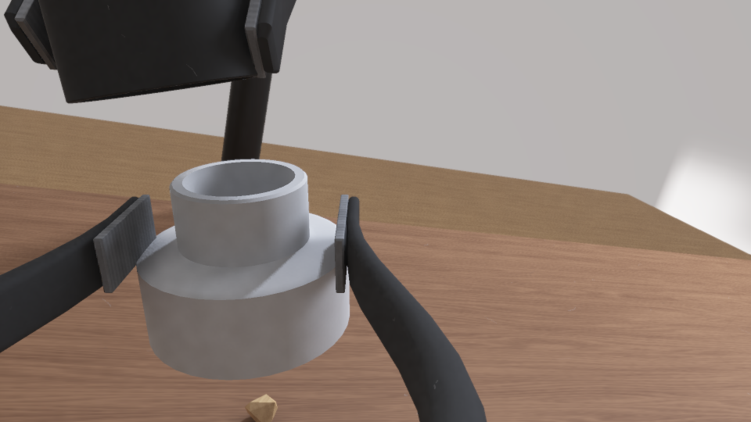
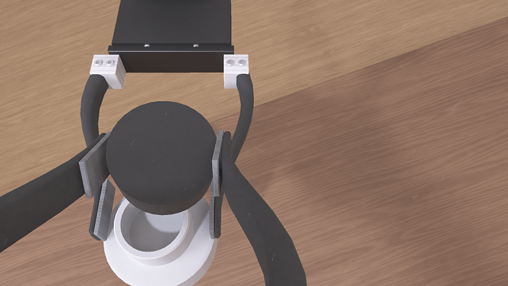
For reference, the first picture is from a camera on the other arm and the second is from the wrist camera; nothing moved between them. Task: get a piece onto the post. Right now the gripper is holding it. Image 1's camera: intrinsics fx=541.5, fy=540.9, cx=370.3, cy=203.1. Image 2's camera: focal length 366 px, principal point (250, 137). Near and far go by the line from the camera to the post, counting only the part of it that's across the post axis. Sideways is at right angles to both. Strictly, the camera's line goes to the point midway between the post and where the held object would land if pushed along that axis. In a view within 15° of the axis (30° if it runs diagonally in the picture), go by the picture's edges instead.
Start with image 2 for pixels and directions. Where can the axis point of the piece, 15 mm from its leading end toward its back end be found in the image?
(164, 157)
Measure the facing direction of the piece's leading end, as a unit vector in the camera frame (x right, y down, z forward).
[-0.18, 0.36, 0.92]
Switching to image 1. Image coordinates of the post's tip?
(239, 177)
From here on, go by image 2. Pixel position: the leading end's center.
(165, 167)
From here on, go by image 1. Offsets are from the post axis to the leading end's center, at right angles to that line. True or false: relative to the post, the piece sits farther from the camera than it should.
False
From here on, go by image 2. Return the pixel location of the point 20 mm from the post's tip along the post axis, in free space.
(143, 208)
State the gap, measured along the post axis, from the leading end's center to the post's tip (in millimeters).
29
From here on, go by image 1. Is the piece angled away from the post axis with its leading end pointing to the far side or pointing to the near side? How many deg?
9.7° to the near side
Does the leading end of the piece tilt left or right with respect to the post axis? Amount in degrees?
5.8° right
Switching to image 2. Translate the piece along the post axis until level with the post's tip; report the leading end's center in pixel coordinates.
(174, 188)
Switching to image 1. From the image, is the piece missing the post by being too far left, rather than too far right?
Yes
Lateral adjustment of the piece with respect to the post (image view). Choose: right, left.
Right
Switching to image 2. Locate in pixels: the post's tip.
(152, 220)
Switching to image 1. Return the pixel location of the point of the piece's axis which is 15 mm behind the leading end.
(155, 25)
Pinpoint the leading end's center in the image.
(170, 89)
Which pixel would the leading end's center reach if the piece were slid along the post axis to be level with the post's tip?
(184, 198)
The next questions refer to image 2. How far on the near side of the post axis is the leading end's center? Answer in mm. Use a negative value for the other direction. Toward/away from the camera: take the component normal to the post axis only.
-9
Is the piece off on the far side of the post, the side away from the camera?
Yes
